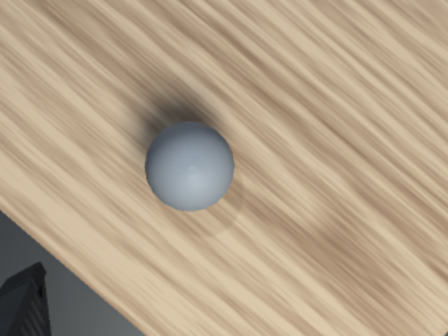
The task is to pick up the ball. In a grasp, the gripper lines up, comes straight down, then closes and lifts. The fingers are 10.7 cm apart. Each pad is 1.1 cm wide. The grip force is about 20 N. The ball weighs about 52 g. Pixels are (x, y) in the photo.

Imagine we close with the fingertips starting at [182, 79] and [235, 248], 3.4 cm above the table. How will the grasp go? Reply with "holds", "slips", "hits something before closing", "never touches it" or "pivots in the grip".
holds
